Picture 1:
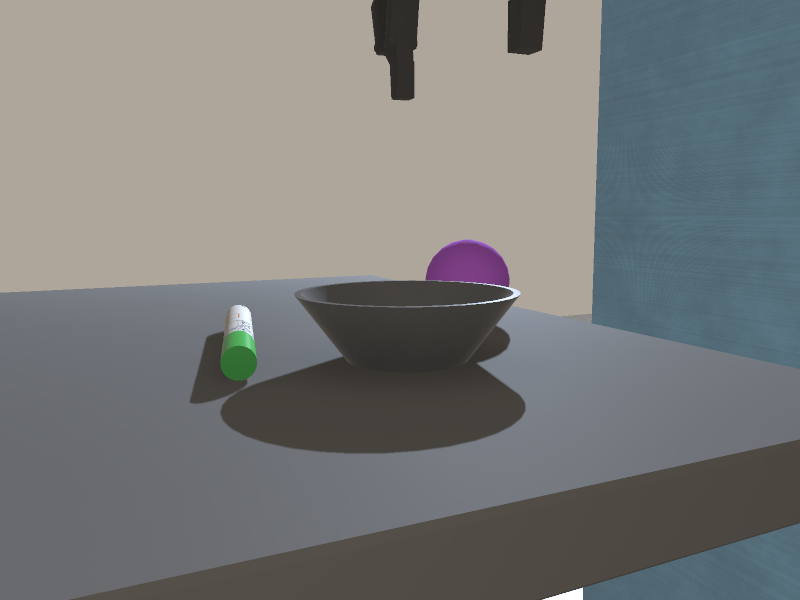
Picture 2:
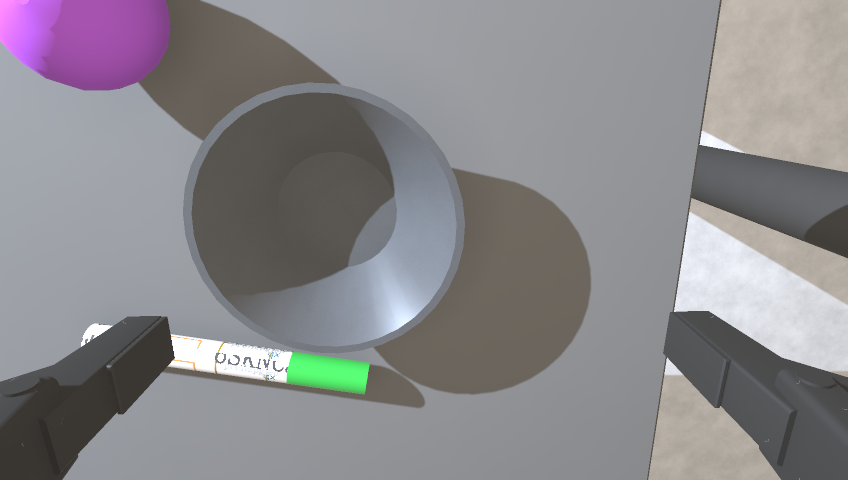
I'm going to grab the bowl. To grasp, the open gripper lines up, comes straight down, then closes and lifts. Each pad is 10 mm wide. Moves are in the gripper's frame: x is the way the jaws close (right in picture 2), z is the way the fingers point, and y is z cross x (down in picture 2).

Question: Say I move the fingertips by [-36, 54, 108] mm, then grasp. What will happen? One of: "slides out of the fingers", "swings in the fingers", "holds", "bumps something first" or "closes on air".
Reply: slides out of the fingers
